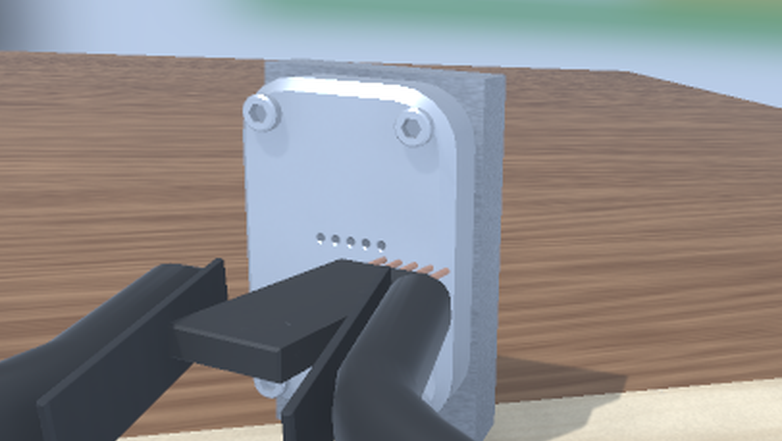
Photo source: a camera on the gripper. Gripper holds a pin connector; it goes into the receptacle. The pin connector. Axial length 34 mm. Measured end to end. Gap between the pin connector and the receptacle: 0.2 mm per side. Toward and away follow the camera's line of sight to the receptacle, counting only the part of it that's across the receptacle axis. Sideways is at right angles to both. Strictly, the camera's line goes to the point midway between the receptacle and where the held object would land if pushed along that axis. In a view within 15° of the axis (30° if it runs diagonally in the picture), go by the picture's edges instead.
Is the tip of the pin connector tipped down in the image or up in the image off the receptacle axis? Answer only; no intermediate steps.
down

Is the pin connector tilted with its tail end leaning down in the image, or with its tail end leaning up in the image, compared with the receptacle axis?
up

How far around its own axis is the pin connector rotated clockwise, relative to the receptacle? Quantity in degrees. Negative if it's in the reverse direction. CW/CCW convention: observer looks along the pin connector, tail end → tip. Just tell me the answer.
-0.2

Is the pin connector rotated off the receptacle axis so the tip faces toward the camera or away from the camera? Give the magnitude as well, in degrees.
toward, 2.8°

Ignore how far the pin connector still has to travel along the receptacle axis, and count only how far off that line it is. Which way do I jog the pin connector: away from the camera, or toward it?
away

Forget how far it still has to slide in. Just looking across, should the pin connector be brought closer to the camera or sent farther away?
farther away

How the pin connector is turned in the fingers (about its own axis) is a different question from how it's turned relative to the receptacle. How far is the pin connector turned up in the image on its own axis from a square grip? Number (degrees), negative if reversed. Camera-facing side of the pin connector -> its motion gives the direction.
-1.5

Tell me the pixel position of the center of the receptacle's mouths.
(350, 241)

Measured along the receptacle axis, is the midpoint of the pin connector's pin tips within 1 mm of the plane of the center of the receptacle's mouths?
no

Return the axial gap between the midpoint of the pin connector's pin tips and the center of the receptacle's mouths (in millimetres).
6 mm

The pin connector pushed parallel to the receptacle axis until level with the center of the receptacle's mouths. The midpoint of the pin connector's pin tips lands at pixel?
(431, 253)

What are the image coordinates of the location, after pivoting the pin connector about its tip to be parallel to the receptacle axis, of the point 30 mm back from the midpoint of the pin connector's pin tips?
(280, 361)

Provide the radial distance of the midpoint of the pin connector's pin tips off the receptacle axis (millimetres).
13 mm
